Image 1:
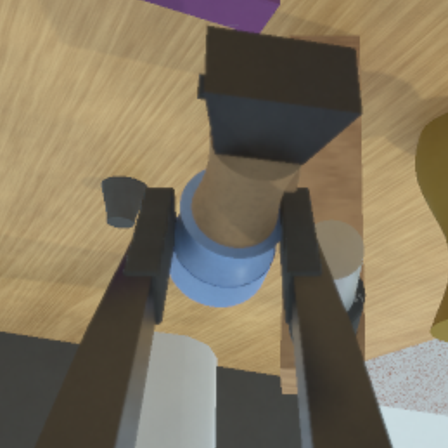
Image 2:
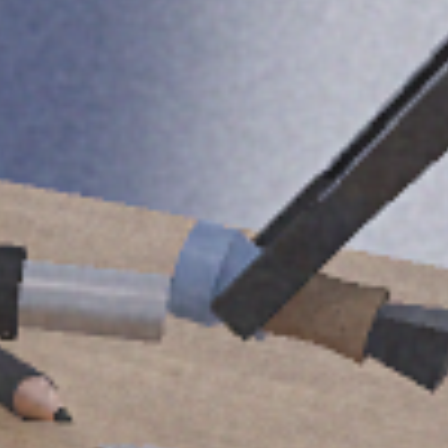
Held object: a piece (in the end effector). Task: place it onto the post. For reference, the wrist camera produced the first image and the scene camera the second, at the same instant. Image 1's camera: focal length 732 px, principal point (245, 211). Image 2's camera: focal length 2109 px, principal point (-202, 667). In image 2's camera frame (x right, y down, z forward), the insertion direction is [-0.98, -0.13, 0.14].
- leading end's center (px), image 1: (216, 261)
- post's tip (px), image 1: (332, 249)
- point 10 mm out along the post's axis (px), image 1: (334, 231)
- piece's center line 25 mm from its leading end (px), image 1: (238, 198)
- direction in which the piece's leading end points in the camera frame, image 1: [-0.20, 0.53, 0.82]
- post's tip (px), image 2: (165, 309)
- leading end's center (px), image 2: (185, 266)
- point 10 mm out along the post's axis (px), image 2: (213, 314)
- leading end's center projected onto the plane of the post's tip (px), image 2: (170, 265)
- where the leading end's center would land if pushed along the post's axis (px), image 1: (218, 266)
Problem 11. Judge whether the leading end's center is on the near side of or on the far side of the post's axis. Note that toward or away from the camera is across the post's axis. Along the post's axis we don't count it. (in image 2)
far side
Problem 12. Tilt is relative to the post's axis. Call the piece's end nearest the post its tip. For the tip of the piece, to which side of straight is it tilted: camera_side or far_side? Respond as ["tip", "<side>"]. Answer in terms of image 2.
["tip", "far_side"]
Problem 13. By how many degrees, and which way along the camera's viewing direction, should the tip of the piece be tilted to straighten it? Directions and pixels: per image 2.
13° toward the camera
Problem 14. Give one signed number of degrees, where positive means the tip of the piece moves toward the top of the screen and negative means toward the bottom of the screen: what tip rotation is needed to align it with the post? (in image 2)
-11
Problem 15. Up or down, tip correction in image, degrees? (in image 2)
Down 11°
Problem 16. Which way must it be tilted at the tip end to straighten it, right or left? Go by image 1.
right
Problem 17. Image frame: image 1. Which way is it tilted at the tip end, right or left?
left
